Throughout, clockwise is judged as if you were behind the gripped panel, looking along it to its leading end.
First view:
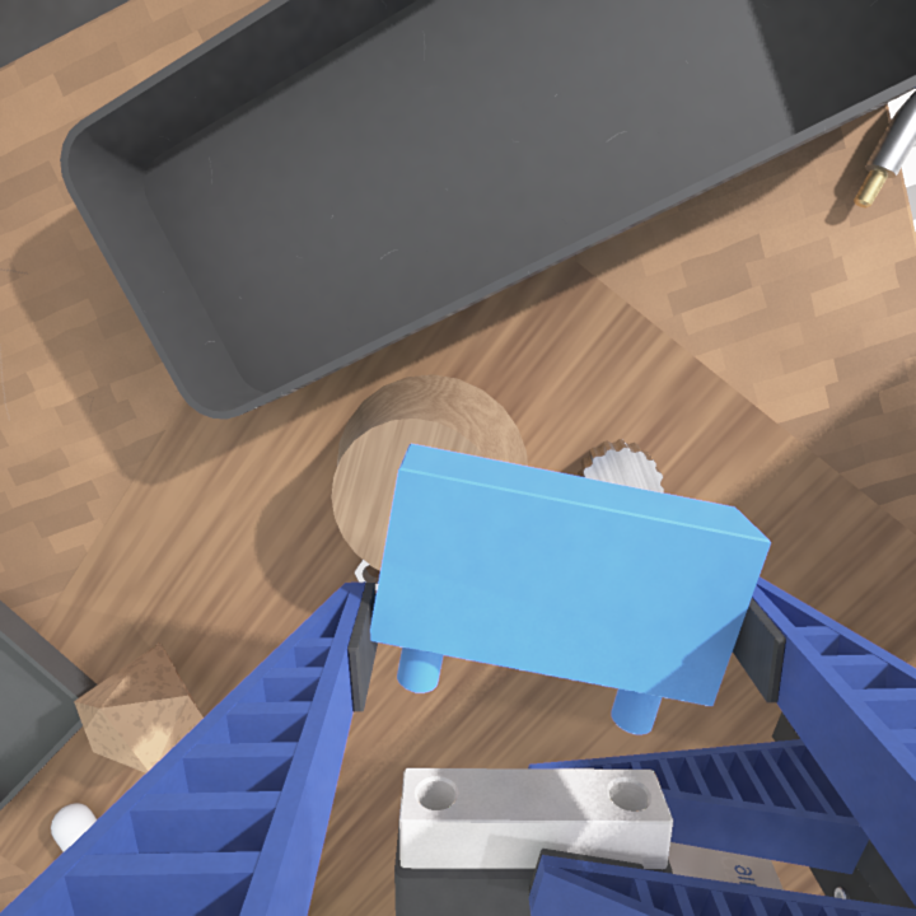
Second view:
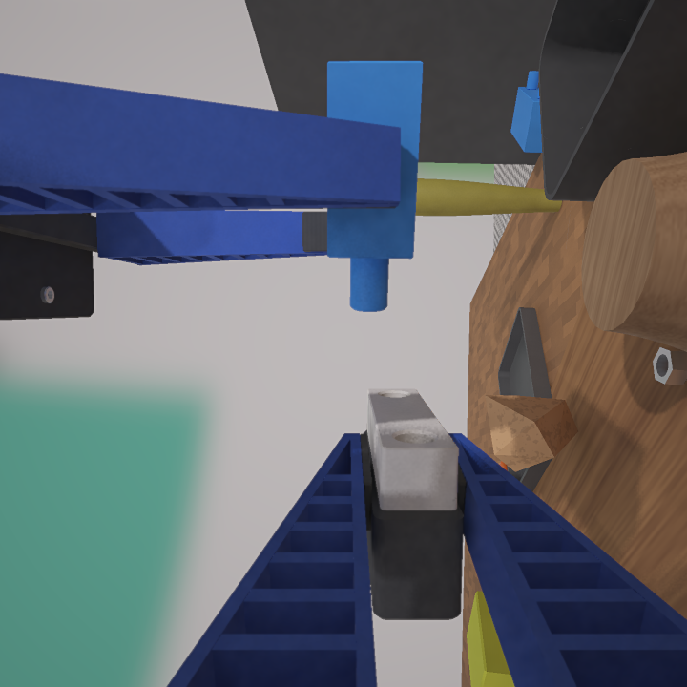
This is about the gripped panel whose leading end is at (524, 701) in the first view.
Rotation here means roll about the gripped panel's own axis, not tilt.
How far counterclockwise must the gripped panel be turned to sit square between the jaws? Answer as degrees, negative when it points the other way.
2.1
